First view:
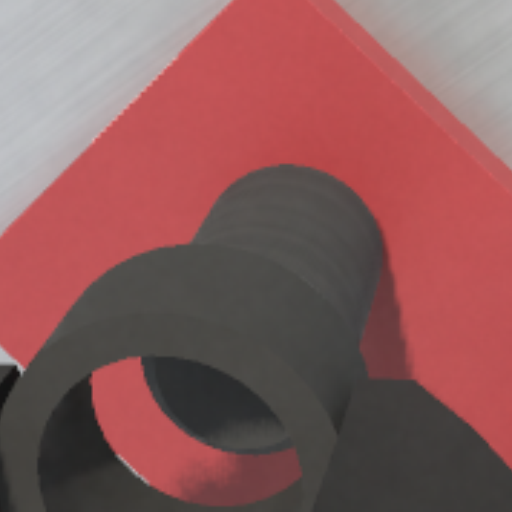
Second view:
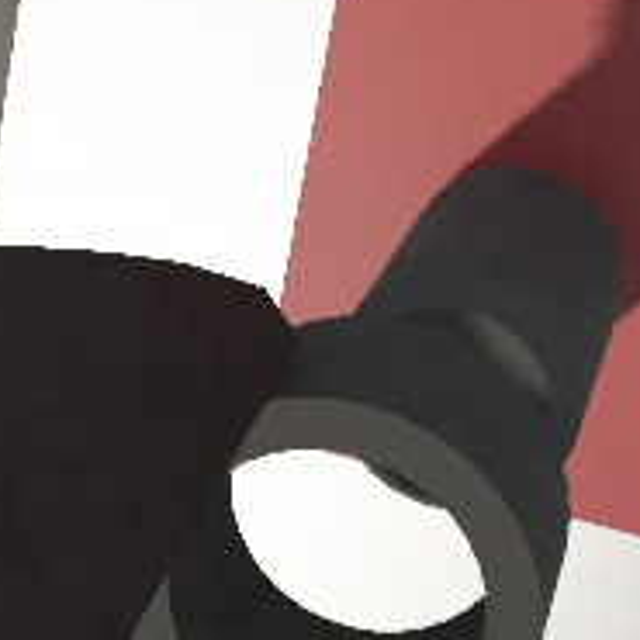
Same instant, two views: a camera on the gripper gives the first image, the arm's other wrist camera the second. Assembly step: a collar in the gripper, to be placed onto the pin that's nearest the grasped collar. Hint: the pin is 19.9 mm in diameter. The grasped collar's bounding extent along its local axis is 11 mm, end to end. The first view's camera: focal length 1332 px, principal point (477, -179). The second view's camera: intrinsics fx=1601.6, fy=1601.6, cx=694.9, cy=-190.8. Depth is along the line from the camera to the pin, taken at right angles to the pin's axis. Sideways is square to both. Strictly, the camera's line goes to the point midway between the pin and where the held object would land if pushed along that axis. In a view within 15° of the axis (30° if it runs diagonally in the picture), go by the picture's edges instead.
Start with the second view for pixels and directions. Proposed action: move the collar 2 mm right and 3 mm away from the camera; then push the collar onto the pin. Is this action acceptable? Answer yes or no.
No. That move goes the wrong way. Move the collar 2 mm right and 3 mm toward the camera. Then push it straight on.
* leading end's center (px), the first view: (210, 395)
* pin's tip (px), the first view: (239, 369)
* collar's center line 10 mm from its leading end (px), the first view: (173, 471)
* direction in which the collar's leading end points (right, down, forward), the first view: [0.09, -0.17, 0.98]
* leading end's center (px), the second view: (375, 497)
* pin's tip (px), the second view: (449, 406)
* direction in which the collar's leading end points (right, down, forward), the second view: [0.09, -0.17, 0.98]
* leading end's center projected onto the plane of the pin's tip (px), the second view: (412, 425)
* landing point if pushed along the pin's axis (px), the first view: (238, 335)

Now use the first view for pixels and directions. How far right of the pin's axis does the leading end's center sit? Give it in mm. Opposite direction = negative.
-1

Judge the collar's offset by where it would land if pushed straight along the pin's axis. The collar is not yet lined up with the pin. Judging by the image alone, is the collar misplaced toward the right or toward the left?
Toward the left
